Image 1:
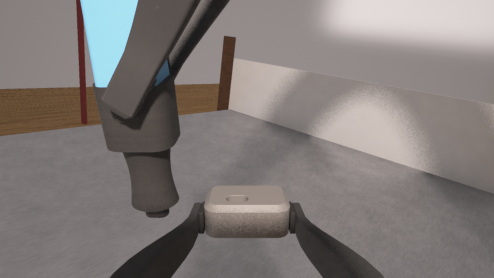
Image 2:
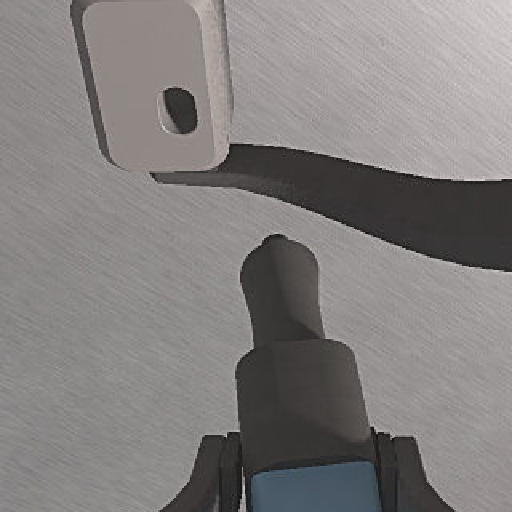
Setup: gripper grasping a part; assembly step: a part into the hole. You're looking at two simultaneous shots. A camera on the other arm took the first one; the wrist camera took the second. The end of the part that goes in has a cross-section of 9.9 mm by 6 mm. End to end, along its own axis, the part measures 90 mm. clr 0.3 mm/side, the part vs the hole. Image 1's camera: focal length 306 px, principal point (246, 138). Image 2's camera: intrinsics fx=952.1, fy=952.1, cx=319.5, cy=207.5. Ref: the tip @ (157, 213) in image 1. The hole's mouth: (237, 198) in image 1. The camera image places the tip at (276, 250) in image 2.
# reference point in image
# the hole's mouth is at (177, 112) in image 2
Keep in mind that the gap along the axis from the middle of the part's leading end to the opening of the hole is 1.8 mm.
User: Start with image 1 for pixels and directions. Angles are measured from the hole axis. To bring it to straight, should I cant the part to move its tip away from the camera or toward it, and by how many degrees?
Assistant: Tip toward the camera, 7°

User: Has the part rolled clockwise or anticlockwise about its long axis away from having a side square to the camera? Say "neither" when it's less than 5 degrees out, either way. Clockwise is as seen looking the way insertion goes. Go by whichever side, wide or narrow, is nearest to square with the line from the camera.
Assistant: Clockwise

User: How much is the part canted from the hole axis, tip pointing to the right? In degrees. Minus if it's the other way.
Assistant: 2

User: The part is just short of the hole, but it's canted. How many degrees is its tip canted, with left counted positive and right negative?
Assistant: -2°

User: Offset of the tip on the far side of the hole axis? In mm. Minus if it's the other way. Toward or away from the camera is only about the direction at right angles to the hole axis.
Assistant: -10.2

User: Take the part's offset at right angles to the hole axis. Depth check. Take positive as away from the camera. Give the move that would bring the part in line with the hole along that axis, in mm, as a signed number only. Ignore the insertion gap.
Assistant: +10.2
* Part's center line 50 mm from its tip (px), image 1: (138, 100)
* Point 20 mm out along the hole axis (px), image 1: (236, 159)
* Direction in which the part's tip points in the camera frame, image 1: [0.01, 0.90, 0.43]
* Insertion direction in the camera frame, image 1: [0.00, 0.95, 0.30]
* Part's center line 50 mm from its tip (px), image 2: (307, 463)
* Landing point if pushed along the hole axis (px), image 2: (276, 244)
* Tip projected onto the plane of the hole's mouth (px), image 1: (158, 217)

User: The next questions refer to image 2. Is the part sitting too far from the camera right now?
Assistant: Yes

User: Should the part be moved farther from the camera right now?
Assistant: No
